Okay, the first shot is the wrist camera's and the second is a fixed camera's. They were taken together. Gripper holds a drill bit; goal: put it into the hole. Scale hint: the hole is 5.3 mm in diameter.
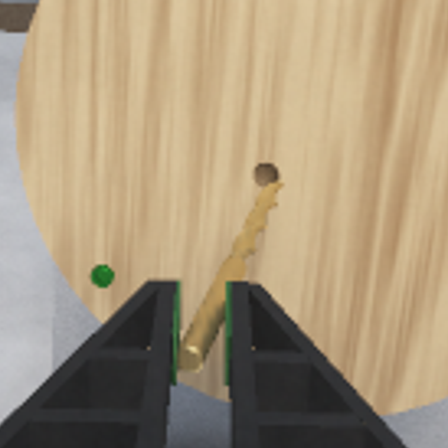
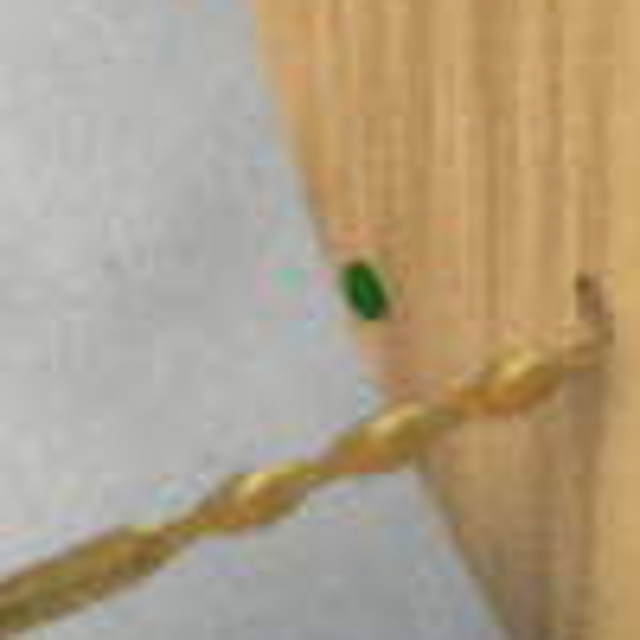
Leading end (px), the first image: (274, 187)
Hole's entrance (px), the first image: (266, 175)
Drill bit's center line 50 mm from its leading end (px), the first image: (214, 307)
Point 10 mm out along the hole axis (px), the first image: (258, 193)
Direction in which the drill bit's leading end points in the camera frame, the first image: [0.18, -0.29, 0.94]
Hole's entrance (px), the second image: (595, 310)
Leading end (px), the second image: (590, 352)
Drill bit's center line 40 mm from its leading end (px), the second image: (84, 574)
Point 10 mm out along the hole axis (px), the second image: (474, 367)
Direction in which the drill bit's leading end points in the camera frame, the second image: [0.88, -0.40, 0.24]
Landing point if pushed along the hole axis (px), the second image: (610, 342)
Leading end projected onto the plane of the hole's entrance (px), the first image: (275, 183)
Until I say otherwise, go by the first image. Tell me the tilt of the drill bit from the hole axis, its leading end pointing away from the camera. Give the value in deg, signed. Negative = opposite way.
-2
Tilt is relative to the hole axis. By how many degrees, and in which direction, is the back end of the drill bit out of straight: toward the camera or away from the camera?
2°, away from the camera
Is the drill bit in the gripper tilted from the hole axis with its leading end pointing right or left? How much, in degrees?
Right, 3°
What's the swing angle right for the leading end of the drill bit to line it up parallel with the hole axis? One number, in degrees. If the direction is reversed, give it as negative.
-3
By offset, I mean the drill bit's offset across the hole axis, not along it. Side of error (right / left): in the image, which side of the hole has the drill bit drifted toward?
Right
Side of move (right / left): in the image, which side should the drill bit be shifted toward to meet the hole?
Left
